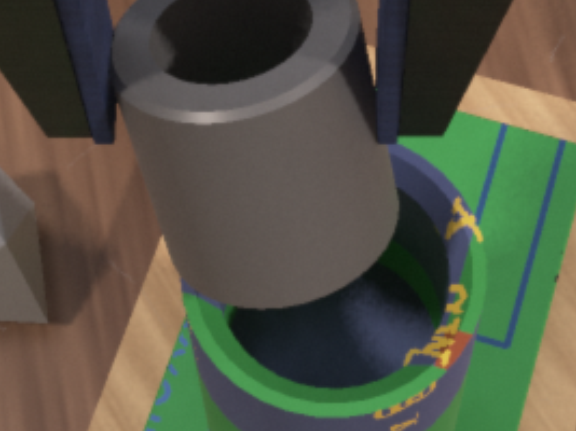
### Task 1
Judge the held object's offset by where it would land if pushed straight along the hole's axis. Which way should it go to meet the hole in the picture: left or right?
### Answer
Right
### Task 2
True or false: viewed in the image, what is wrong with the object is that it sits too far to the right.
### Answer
False
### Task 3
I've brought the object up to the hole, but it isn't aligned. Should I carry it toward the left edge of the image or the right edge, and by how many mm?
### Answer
The right edge, 5 mm
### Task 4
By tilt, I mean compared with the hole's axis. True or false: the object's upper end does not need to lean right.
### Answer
false
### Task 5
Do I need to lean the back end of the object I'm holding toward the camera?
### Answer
Yes.
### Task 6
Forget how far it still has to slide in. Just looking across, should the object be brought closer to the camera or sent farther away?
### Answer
closer
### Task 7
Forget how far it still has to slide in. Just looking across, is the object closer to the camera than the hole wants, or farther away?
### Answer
farther away
